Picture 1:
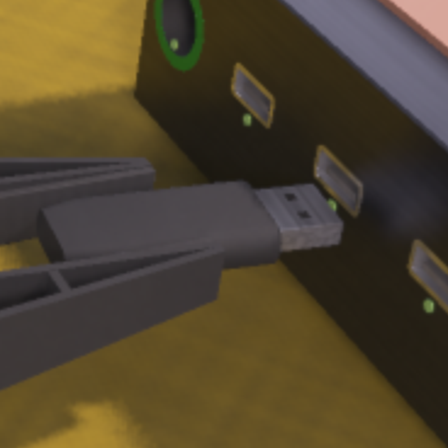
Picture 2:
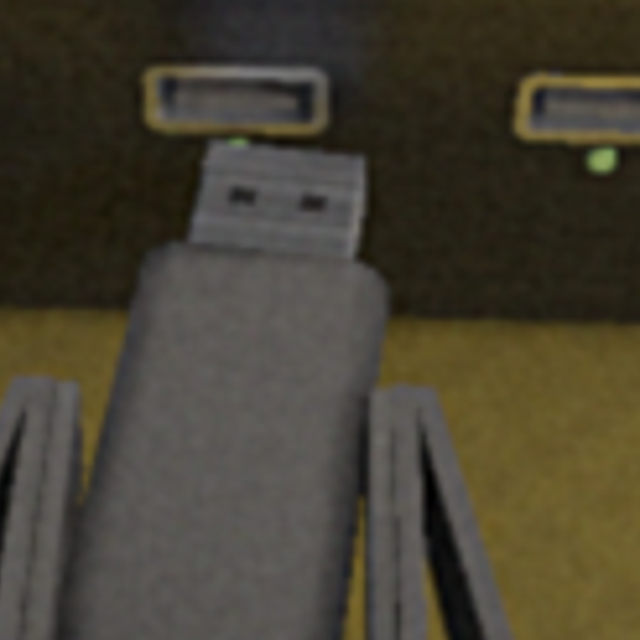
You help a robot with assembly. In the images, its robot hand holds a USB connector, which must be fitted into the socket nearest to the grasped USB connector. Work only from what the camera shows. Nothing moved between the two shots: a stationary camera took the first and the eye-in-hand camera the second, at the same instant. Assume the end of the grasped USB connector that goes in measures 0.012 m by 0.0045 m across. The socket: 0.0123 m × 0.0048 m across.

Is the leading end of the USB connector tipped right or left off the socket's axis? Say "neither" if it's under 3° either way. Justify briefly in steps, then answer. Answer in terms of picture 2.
Leading end at x=287, y=168
30 mm back along its center line: x=227, y=478
If it were straight, that would be at x=279, y=478
The difference has a component of 51.7 px left
At about 14.99 px/mm, that's 51.7 / 14.99 = 3.4 mm
Its back end leans asin(3.4 / 30) = 7° that way, so its leading end points right
Answer: Right
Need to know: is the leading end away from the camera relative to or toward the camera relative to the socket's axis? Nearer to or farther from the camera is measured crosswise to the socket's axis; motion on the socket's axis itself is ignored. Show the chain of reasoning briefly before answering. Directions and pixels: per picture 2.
Picture 2: leading end at x=287, y=168, socket at x=236, y=100
Picture 1: leading end at x=326, y=213, socket at x=337, y=180
Let g be the gap along the axis, d the offset away from picture 2's camera, and s the offset to the right in picture 2
s ≈ 4.2 mm
In picture 2 it looks 5.1 mm out along the axis: 0.67 g + 0.74 d - 0.01 s = 5.1
In picture 1 it looks 5.1 mm across the axis (down is positive): 0.78 d + 0.63 s = 5.1
Solving: g = 4.2 mm, d = 3.1 mm
Answer: Away
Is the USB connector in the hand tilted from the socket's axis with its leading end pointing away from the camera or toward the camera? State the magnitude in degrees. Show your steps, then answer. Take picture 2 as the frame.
If it were straight, the USB connector would be seen about 44° from end-on
It's seen about 45° from end-on
Its back end leans 45 - 44 = 1° away from the camera, so its leading end points toward the camera
Answer: Toward, 1°
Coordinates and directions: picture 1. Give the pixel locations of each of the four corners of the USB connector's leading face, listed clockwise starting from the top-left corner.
x=313, y=182, x=344, y=222, x=339, y=245, x=309, y=204
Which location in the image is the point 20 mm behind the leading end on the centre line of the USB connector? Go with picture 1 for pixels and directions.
x=215, y=226
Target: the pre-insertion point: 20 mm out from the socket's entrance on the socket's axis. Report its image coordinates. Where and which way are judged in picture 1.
x=234, y=198
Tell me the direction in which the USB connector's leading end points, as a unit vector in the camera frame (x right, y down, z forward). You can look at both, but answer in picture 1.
[0.95, -0.09, 0.29]
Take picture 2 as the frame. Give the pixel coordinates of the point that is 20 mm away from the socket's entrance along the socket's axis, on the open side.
x=225, y=287
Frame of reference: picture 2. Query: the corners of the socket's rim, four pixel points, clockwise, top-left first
x=156, y=75, x=315, y=79, x=314, y=124, x=158, y=120
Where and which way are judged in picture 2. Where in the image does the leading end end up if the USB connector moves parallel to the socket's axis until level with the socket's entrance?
x=288, y=131
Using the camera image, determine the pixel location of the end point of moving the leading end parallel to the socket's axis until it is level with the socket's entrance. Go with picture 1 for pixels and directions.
x=347, y=209
